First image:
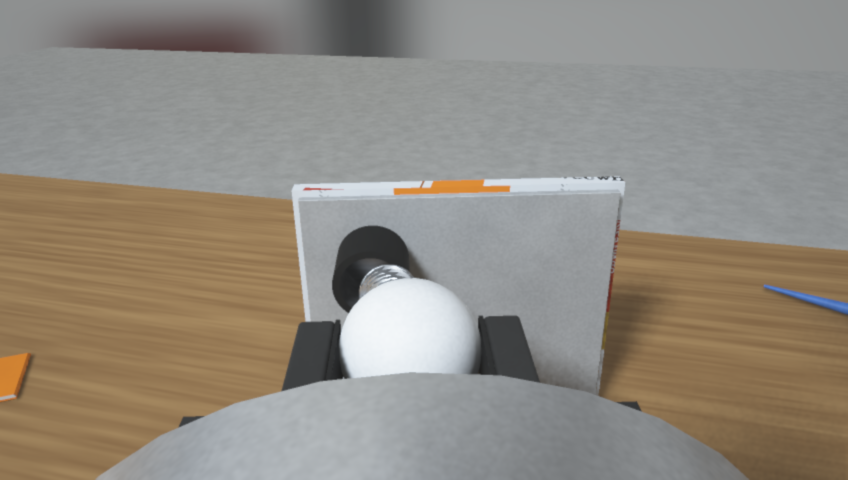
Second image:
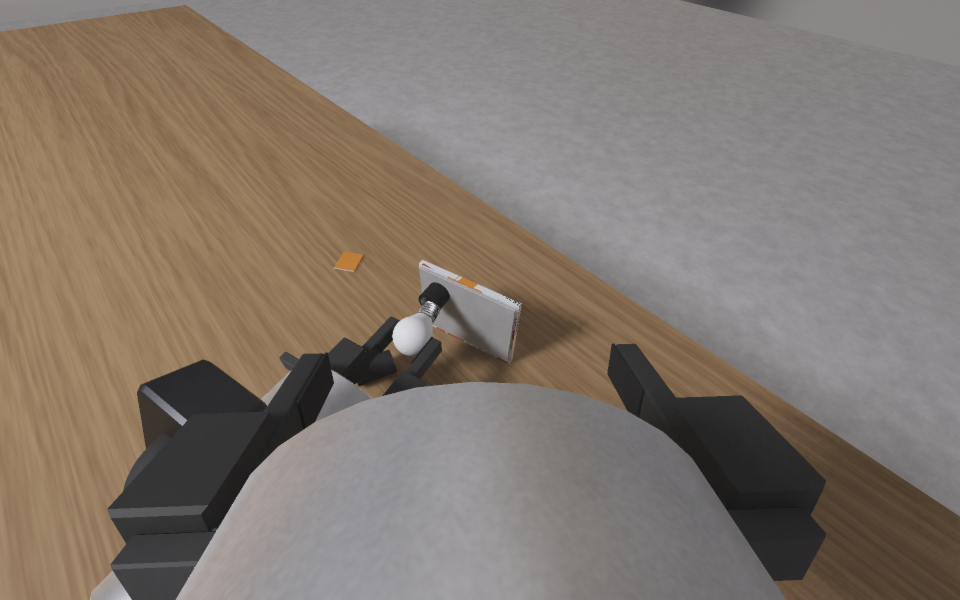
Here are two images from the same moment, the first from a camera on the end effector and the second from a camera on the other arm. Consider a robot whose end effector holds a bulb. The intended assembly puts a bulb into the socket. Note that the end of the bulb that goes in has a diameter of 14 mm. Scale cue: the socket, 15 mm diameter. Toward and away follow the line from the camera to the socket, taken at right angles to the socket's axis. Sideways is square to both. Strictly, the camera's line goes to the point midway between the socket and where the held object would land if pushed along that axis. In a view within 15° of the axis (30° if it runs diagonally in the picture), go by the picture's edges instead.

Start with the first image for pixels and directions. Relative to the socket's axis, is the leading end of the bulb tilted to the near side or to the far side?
far side

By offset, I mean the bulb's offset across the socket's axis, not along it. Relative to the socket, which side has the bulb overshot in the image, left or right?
Right

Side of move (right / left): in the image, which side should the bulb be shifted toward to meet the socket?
Left

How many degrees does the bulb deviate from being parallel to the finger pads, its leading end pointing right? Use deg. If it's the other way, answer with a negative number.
-9

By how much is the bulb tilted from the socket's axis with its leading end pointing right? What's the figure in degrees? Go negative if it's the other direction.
-9

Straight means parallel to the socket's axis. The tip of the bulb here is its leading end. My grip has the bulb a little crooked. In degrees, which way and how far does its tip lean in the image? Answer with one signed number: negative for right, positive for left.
9°
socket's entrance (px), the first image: (370, 286)
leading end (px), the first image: (387, 290)
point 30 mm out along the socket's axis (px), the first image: (364, 361)
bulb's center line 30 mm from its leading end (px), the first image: (409, 348)
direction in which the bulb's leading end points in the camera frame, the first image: [-0.20, -0.29, 0.94]
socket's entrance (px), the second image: (428, 304)
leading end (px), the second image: (431, 308)
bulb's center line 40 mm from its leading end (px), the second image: (406, 345)
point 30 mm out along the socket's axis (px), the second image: (404, 332)
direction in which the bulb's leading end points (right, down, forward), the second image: [0.34, -0.61, 0.71]
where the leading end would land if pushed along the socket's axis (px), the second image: (433, 306)
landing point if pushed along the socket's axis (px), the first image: (387, 287)
